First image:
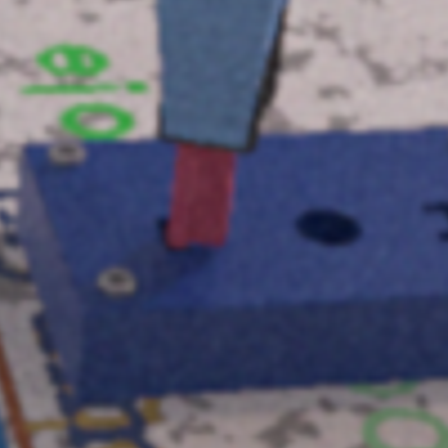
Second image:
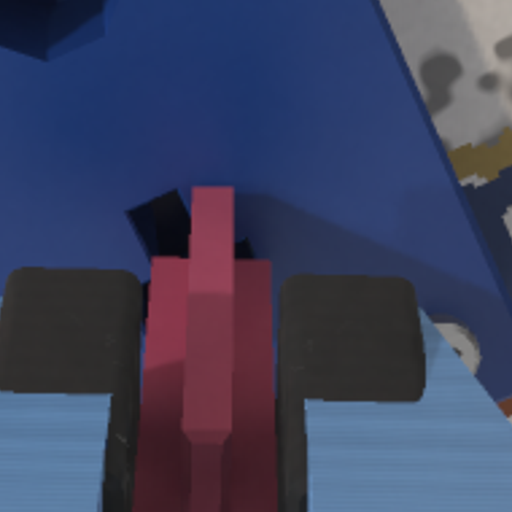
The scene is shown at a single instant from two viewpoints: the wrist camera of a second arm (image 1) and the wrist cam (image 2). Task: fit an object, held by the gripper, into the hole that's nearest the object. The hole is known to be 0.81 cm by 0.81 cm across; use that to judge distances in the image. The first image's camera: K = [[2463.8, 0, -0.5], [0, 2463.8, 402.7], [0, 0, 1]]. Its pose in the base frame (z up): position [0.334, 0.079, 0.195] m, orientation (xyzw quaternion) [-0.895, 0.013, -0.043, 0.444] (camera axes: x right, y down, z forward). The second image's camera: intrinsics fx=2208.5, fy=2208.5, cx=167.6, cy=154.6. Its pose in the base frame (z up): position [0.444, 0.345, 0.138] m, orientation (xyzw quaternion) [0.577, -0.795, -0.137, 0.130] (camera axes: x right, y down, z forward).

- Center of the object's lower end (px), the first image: (198, 239)
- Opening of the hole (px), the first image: (190, 233)
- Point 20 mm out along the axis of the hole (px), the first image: (207, 105)
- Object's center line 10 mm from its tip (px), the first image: (205, 173)
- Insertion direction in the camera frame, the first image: [-0.07, 0.80, 0.60]
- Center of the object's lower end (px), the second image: (211, 237)
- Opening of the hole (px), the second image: (180, 256)
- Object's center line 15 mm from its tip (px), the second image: (208, 356)
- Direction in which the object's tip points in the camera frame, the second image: [0.03, -0.40, 0.92]
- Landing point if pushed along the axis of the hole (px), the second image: (211, 234)
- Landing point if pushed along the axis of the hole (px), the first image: (198, 243)
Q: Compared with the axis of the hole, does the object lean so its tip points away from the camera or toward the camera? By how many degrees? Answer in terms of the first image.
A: 5° toward
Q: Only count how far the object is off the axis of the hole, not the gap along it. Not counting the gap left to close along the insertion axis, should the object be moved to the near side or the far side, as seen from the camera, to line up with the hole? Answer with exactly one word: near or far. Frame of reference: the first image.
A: far
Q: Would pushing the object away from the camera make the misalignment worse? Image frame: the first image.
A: No
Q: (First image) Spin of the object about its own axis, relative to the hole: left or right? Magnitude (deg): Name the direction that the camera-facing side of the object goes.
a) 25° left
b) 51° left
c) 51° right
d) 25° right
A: a
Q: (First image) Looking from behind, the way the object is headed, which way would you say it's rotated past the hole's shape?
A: Clockwise.
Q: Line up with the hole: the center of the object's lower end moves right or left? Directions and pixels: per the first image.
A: Left
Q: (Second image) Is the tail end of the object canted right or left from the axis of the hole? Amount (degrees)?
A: 5° left
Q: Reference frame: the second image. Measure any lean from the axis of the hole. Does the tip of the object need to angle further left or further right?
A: Further left
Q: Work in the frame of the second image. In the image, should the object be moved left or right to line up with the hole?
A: Left
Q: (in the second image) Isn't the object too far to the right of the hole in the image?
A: Yes
